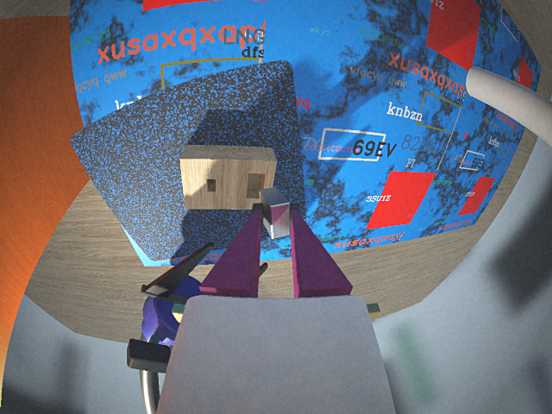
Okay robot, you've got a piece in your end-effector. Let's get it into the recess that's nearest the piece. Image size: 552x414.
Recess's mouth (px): (255, 186)
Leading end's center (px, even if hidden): (268, 203)
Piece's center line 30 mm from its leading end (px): (279, 219)
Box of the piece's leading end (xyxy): [259, 187, 275, 217]
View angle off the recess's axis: 35 deg
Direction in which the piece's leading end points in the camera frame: [-0.32, -0.43, 0.85]
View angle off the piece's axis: 30 deg
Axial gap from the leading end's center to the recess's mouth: 31 mm
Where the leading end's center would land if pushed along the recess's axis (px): (263, 182)
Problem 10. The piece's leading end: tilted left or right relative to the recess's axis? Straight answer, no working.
Left
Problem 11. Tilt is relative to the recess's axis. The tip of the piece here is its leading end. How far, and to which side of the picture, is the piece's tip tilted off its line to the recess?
10° to the left
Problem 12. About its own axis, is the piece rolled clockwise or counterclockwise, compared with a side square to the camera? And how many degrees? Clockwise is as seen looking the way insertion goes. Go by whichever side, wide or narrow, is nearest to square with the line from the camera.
Clockwise, 27 deg
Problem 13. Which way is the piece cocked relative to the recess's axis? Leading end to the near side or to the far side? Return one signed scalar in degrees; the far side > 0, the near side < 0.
12
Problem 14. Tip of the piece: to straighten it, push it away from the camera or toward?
Toward
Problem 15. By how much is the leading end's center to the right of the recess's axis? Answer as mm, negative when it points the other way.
8
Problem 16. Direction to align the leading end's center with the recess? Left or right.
Left
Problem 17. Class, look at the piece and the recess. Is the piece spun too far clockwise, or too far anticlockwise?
anticlockwise
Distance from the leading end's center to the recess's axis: 8 mm
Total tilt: 16 deg
